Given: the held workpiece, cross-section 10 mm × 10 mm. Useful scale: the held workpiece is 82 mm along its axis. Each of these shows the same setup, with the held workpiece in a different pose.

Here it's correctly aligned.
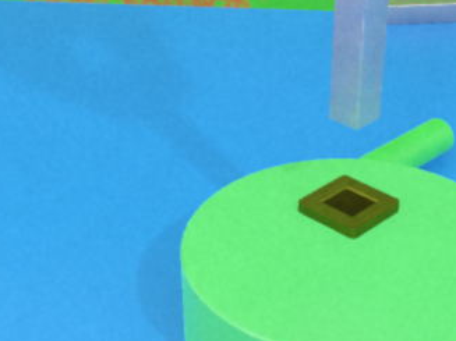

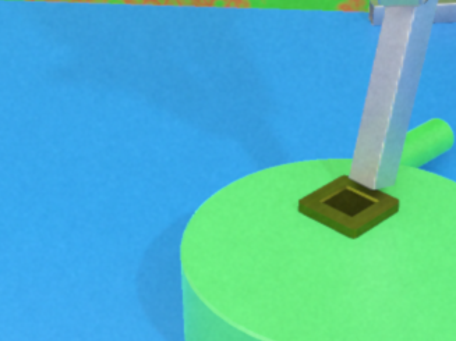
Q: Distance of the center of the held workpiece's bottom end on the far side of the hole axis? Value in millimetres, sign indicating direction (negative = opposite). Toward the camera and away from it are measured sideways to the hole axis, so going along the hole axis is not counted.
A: +9.4

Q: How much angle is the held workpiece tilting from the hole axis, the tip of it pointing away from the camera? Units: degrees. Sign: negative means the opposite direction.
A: -11
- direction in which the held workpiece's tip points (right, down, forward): [-0.17, 0.91, 0.37]
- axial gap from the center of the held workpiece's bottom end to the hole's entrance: 1.4 mm
